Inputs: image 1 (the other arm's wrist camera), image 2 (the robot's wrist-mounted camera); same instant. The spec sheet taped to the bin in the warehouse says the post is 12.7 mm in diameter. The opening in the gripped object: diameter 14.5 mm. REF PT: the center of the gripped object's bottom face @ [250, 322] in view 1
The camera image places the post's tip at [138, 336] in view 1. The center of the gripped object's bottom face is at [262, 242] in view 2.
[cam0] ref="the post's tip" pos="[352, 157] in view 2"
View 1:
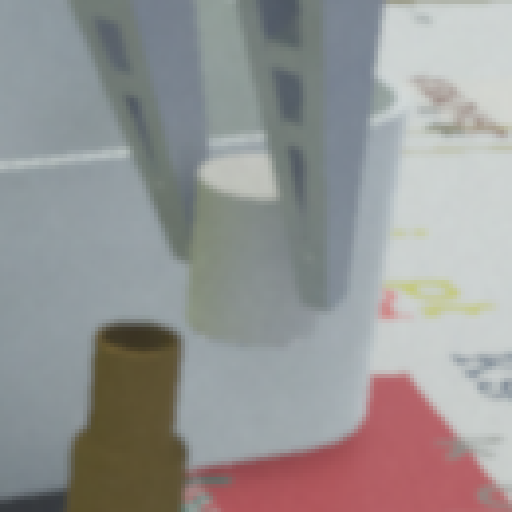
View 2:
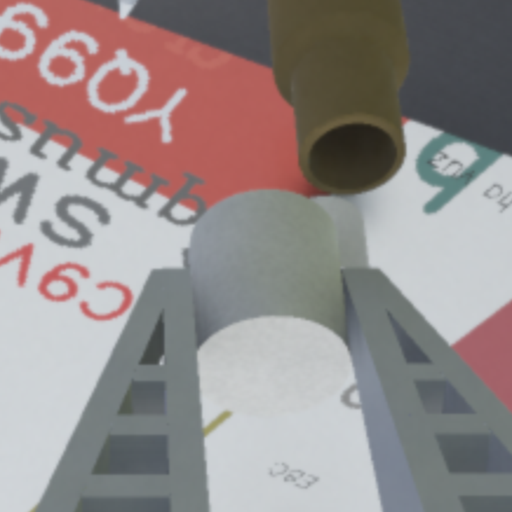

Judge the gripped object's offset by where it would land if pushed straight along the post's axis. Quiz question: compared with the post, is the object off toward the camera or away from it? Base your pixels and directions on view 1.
Away from it
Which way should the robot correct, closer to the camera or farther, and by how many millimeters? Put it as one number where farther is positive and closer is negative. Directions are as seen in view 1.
-3.2 mm
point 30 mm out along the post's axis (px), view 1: [156, 119]
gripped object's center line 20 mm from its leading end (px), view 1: [266, 179]
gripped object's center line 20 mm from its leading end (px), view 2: [270, 365]
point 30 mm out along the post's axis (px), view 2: [376, 350]
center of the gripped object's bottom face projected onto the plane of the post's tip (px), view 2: [262, 231]
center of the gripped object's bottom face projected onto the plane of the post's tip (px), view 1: [249, 335]
